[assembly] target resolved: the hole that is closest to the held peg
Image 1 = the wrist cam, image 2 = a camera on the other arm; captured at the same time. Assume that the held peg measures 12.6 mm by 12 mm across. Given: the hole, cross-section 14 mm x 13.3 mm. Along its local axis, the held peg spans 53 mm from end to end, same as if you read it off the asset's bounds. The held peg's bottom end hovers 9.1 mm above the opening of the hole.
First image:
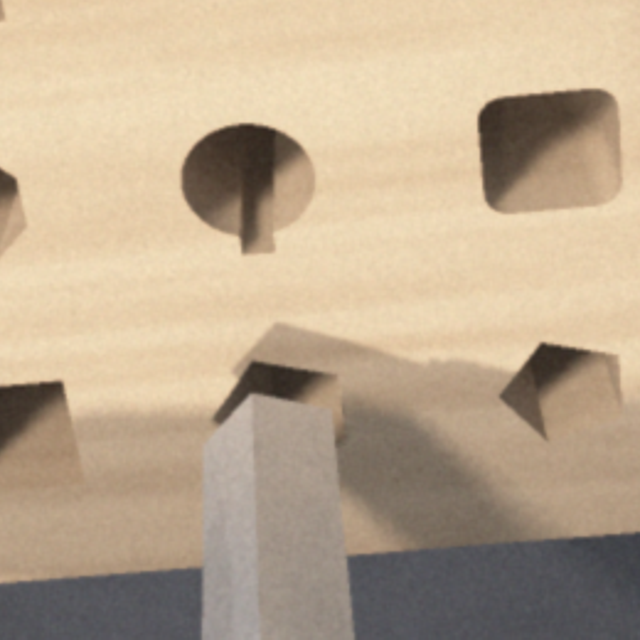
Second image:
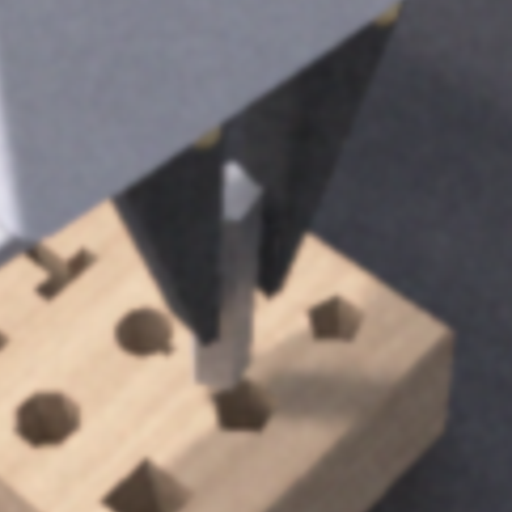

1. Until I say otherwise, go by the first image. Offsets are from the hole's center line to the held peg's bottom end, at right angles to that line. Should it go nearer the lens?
No
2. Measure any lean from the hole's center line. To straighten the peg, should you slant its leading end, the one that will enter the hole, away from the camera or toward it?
away
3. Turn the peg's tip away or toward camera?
away
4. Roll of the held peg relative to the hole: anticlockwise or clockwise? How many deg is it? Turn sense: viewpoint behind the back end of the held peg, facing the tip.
Clockwise, 6.7 degrees
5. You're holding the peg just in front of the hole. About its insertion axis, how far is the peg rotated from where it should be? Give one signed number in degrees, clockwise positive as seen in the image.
+6.7°
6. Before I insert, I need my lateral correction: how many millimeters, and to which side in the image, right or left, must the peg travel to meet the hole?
0.9 mm, right
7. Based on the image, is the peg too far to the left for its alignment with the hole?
Yes
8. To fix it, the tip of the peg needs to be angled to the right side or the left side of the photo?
It needs to be angled to the right side.
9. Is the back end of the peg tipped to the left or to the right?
right
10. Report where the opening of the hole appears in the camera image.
(283, 415)
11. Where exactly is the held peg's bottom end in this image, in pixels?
(274, 441)
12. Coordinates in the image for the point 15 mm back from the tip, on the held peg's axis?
(282, 597)
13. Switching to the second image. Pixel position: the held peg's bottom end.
(218, 365)
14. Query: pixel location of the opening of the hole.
(244, 406)
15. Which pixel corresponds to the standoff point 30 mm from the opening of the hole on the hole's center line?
(236, 319)
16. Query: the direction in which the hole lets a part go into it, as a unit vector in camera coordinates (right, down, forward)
[0.03, 0.49, 0.87]
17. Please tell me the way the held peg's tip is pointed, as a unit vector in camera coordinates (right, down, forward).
[-0.05, 0.48, 0.88]
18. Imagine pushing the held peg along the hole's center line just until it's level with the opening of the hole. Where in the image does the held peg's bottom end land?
(221, 390)
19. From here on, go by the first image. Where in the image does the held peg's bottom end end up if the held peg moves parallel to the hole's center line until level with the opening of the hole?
(275, 367)
